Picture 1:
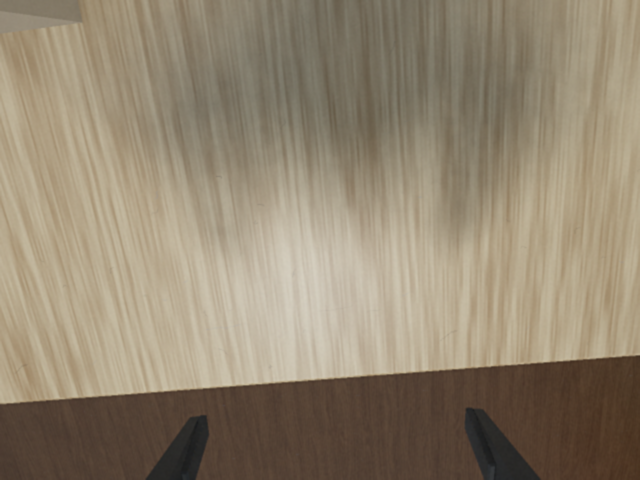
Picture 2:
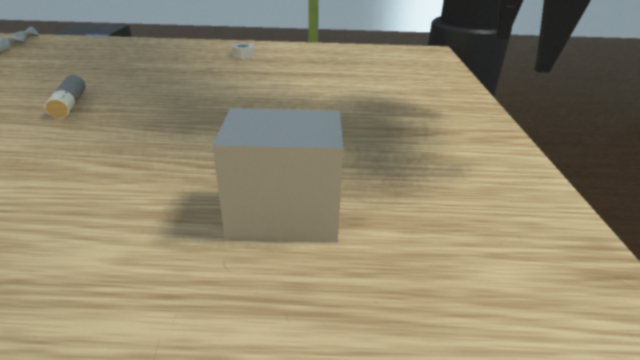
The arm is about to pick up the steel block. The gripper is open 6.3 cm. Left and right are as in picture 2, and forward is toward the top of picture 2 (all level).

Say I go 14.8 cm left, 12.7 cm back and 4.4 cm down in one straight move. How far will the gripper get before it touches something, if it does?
About 14.5 cm
